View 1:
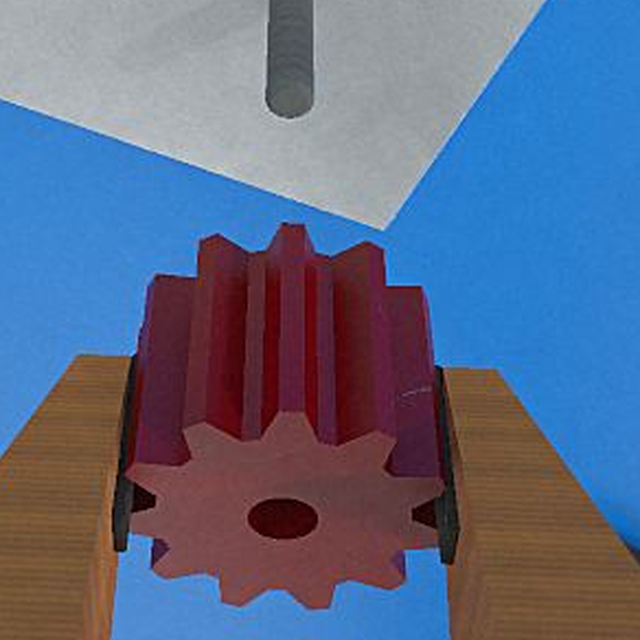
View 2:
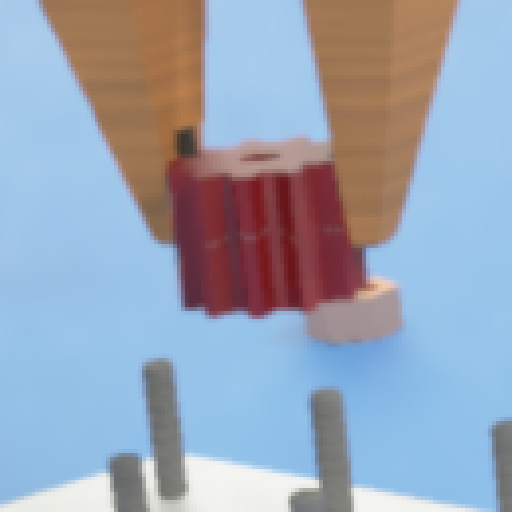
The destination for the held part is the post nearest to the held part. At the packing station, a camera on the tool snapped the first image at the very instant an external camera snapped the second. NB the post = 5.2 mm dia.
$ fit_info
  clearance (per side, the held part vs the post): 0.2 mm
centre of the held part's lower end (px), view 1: x=285, y=328
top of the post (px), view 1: x=289, y=103
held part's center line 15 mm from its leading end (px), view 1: x=283, y=471
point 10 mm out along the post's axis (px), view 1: x=289, y=166
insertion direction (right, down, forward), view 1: [0.04, -0.60, 0.80]
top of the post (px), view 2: x=305, y=491
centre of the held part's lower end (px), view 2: x=275, y=295
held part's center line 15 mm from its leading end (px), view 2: x=263, y=188
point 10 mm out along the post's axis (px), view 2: x=298, y=423
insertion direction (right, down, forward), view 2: [0.09, 0.94, 0.33]
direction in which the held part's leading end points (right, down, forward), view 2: [0.09, 0.94, 0.33]
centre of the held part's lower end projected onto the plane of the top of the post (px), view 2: x=297, y=496
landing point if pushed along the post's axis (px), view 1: x=287, y=120
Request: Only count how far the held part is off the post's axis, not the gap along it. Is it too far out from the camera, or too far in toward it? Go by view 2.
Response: Too far in toward the camera, 2 mm.
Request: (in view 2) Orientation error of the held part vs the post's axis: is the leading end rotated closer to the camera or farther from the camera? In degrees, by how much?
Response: 0°
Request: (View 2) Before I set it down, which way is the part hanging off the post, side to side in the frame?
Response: Left
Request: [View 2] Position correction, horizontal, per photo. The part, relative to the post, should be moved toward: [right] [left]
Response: Right
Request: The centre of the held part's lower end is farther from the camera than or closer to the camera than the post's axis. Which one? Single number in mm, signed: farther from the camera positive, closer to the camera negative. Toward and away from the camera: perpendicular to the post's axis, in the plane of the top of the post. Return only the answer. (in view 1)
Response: 2
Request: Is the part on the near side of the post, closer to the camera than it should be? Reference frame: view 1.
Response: No
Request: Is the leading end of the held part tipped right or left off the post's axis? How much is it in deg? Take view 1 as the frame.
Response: 0°
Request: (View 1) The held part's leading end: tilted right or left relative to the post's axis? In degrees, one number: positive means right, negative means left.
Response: 0
